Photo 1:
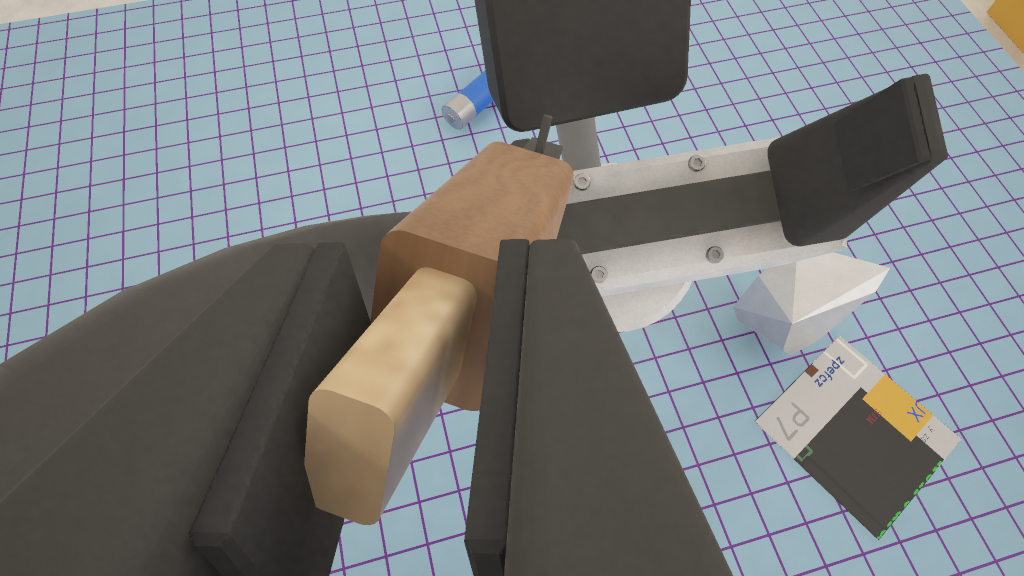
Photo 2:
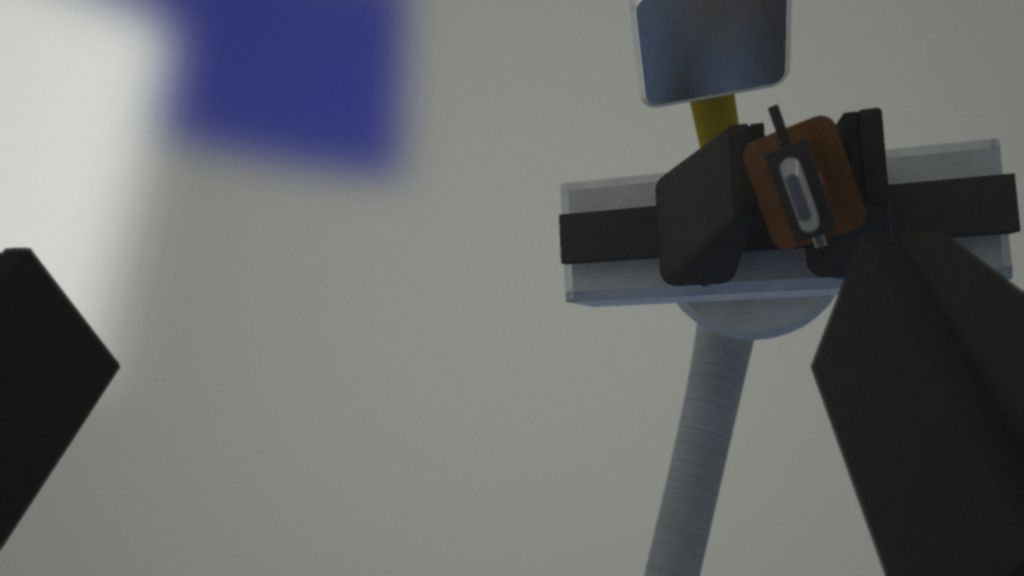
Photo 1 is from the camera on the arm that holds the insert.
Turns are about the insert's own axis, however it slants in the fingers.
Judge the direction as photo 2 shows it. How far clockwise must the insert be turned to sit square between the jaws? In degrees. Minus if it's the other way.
16
